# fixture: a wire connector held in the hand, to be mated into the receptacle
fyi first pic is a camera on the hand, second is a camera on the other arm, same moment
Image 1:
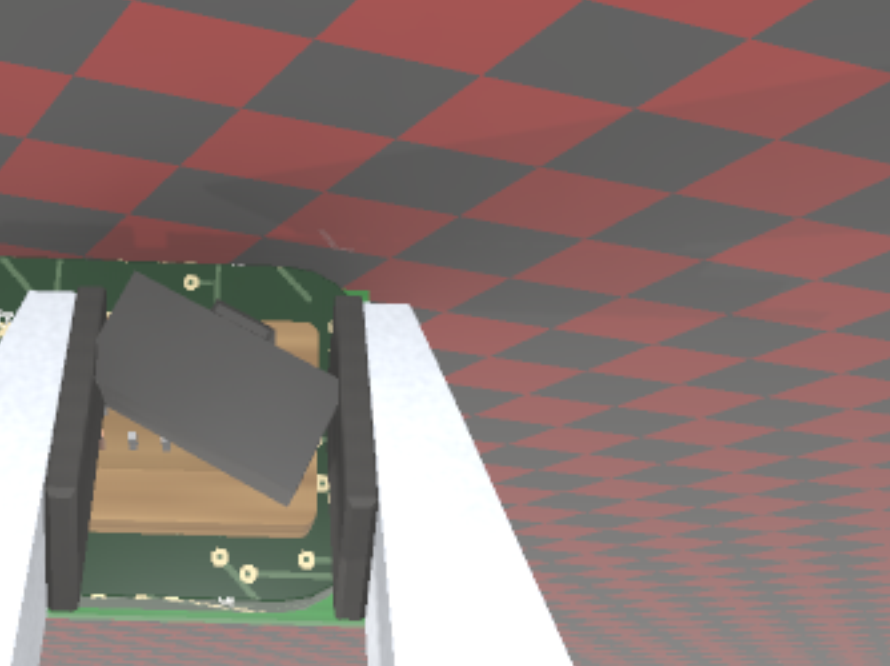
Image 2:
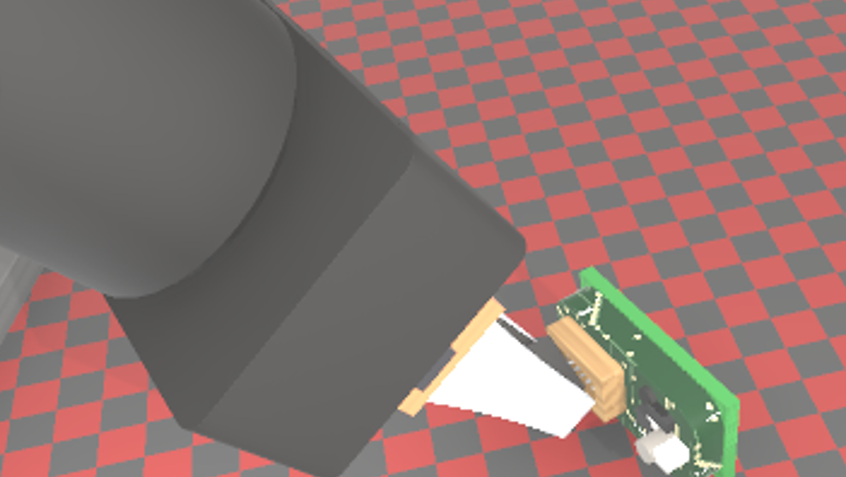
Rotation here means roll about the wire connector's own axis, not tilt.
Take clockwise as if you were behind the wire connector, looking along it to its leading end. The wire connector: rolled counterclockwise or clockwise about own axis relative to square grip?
Clockwise
